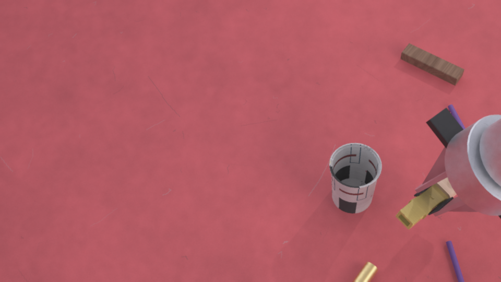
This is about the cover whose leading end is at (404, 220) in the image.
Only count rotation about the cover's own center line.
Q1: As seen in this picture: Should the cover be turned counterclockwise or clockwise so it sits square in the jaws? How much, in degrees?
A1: clockwise, 13 degrees
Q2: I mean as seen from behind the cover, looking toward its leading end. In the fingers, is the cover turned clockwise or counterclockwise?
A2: clockwise
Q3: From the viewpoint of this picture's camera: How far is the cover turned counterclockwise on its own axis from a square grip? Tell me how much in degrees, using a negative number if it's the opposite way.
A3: 13
